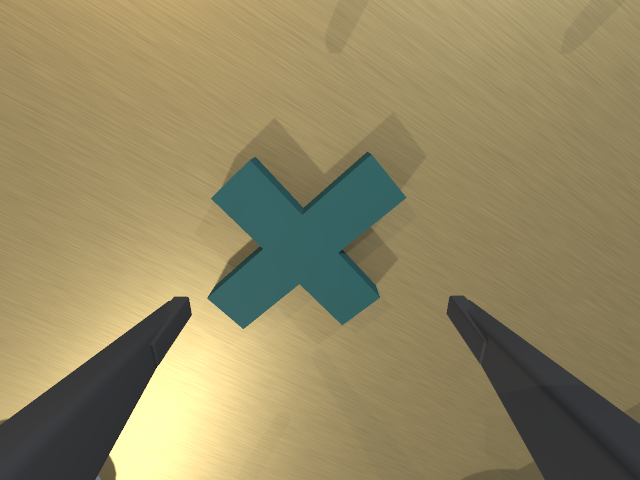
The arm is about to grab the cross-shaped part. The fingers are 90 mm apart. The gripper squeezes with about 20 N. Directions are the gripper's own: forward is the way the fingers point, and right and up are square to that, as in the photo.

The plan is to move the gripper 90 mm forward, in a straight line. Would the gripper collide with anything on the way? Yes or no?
Yes

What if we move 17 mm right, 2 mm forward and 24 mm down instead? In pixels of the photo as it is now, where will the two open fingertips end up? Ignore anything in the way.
(247, 355) and (481, 354)

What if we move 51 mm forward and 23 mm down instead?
(234, 290) and (403, 289)
